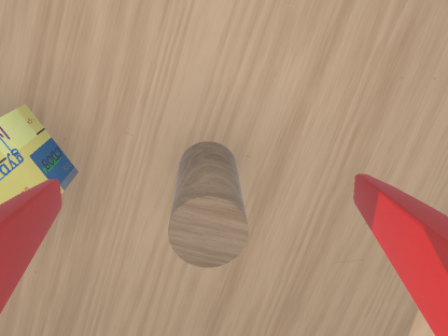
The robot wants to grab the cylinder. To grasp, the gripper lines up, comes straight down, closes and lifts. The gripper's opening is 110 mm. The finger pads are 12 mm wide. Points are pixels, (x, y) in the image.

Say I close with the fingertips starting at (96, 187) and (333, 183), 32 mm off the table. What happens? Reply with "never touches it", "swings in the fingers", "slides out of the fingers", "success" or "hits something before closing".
success
